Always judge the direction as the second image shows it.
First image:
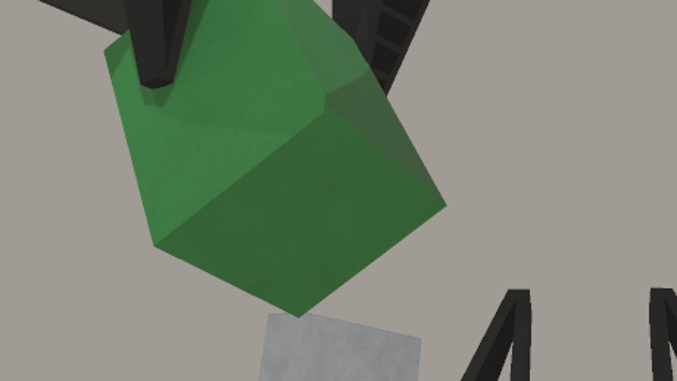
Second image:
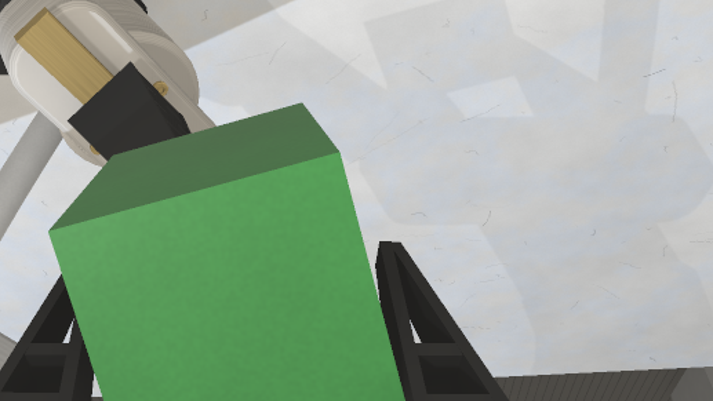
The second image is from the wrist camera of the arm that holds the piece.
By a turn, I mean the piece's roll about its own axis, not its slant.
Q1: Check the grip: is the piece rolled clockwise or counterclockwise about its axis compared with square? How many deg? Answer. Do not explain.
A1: counterclockwise, 15°
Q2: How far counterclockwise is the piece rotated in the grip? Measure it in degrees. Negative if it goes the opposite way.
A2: 15
